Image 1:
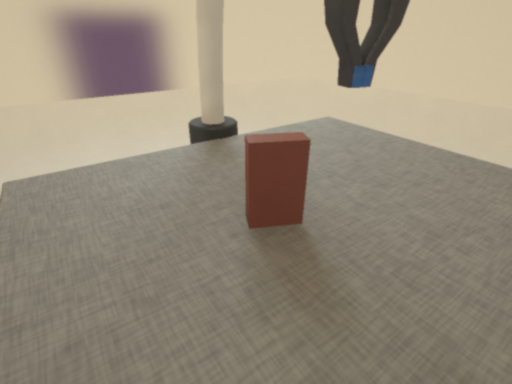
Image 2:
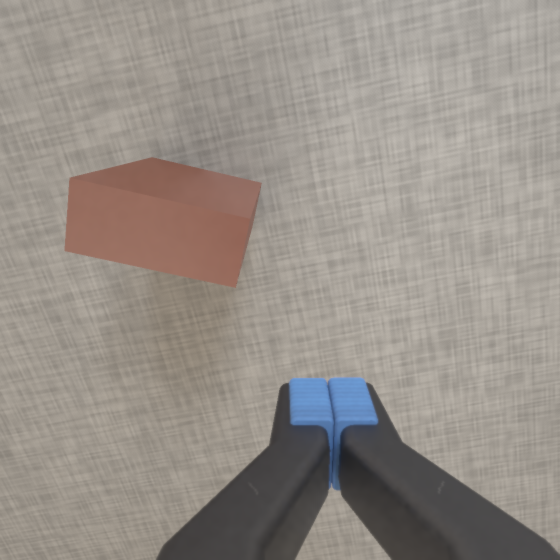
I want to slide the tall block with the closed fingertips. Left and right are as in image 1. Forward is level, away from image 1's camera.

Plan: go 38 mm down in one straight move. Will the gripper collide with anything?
No
